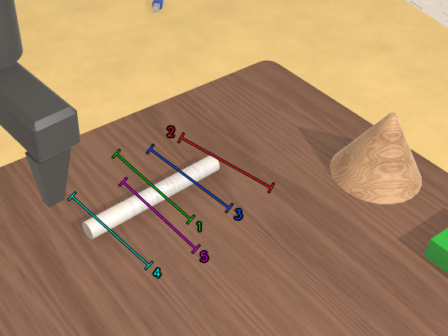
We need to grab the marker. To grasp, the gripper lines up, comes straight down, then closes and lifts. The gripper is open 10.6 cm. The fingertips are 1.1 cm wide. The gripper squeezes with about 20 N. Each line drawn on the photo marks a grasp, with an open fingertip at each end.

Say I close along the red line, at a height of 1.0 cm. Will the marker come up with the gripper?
No
